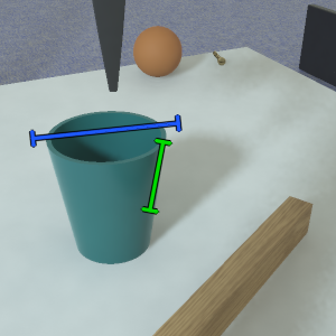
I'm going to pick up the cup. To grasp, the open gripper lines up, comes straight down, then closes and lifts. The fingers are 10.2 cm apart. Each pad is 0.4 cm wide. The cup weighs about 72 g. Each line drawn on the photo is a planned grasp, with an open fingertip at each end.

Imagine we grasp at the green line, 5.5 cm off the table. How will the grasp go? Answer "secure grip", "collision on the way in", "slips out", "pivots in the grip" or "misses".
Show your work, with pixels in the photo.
Open fingertips: [149, 210] and [163, 141]
Way in: clear.
The fingers overlap it by 3.8 cm from their tips.
They meet a corner or a slope.
That's too steep for friction to hold.
Answer: slips out
